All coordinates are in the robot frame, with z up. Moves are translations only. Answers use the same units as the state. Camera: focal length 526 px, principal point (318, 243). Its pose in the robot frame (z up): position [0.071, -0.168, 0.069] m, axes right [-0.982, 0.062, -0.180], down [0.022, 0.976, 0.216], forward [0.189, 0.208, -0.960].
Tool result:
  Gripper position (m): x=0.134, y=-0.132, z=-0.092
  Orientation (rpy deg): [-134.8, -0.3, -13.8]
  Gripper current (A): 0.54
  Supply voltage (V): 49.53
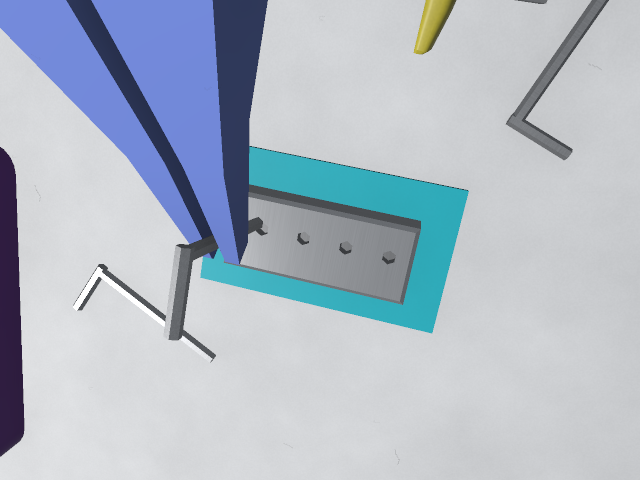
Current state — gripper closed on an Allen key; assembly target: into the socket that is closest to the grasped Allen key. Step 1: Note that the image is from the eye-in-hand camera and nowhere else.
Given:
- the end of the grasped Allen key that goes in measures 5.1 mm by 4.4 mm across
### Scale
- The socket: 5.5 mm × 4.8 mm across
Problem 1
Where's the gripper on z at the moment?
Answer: -0.092
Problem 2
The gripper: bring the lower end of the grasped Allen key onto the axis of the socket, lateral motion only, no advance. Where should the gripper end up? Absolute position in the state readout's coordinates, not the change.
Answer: x=0.132, y=-0.130, z=-0.092
